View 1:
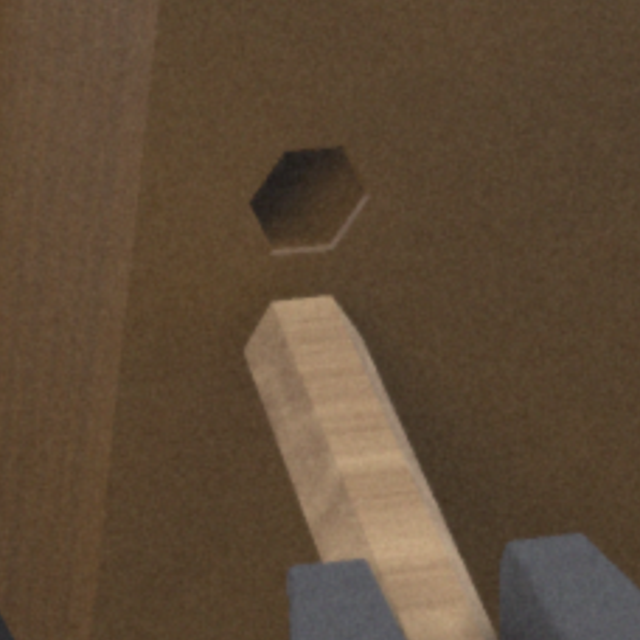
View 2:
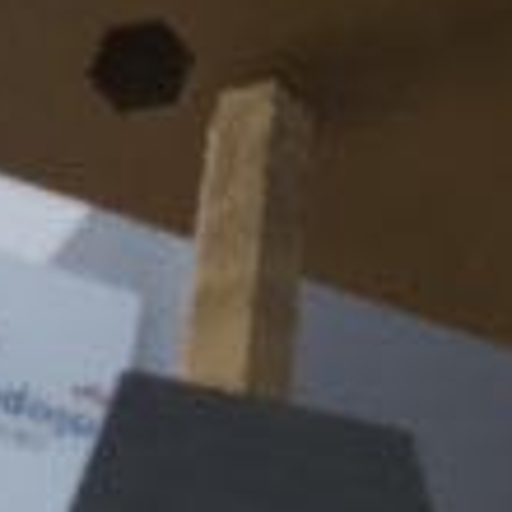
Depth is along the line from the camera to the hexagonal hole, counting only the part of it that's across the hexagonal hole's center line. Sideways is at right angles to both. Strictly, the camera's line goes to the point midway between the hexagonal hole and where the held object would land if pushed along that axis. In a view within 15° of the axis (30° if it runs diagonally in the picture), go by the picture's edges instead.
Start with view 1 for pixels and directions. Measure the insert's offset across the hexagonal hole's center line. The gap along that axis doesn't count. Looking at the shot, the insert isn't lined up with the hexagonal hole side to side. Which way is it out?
Left
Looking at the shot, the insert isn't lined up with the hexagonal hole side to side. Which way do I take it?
Right
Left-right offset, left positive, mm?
6.3 mm
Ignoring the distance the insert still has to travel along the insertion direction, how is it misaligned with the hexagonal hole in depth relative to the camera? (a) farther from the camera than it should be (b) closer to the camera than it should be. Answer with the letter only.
a
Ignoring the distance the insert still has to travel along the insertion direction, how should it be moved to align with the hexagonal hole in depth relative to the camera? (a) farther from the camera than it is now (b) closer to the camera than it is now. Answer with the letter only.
b
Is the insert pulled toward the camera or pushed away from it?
pushed
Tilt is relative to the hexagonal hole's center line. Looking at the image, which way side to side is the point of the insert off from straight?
Right
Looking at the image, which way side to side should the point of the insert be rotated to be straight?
Left
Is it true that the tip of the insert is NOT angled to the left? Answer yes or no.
yes
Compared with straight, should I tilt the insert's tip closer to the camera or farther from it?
Closer to the camera.
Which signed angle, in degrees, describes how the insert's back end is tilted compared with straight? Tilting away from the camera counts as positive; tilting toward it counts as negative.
-8°
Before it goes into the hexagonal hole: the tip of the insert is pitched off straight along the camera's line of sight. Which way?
Away from the lens
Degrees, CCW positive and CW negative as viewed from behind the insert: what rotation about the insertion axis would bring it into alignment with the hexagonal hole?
-8°
